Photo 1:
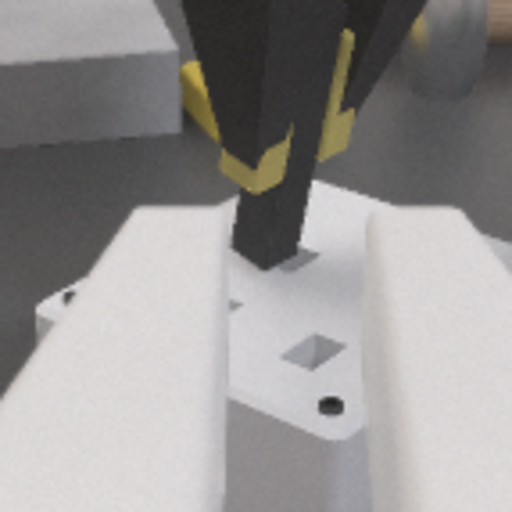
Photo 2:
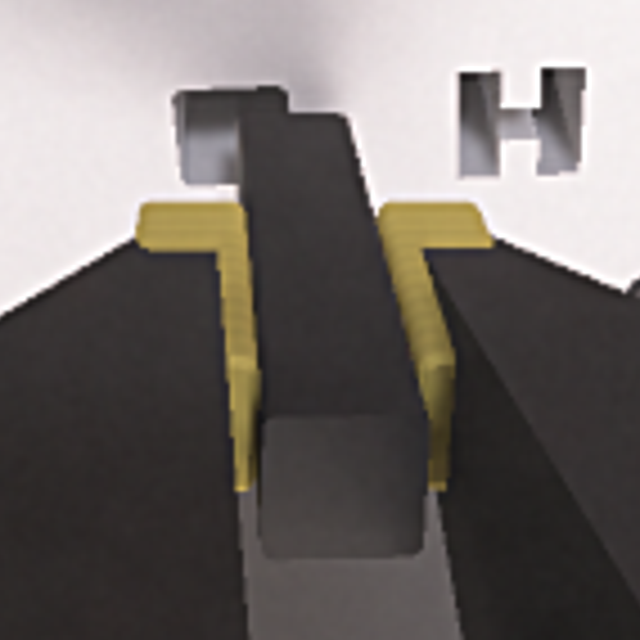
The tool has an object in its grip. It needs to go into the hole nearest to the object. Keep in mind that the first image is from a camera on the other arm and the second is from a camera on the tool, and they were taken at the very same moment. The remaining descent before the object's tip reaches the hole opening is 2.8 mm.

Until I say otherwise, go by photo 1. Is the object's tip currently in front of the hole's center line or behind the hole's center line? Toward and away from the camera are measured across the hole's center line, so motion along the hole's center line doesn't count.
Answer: in front
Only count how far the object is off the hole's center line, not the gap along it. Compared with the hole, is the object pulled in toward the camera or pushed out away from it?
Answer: Pulled in
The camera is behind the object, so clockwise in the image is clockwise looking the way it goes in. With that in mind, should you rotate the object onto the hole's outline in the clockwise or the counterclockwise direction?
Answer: Rotate it in the counterclockwise direction.
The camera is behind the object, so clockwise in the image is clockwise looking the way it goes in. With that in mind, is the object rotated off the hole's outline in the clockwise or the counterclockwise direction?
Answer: It's rotated off in the clockwise direction.
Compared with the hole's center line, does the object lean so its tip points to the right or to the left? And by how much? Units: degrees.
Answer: left, 8°
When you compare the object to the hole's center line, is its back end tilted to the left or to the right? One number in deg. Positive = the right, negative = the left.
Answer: +8
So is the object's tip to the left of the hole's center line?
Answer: yes
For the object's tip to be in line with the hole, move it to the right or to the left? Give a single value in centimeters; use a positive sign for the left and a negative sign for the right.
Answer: -0.4
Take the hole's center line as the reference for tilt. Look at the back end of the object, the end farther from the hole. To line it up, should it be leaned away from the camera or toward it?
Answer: Away
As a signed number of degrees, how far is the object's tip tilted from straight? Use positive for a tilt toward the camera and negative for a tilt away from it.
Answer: -10°
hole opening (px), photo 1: [285, 256]
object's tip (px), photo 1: [263, 249]
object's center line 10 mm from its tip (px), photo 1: [272, 204]
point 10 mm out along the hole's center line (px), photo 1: [286, 205]
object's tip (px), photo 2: [292, 166]
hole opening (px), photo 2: [233, 137]
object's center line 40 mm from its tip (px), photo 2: [331, 405]
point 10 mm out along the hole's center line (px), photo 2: [231, 207]
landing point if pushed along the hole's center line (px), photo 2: [292, 147]
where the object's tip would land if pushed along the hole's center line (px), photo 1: [263, 264]
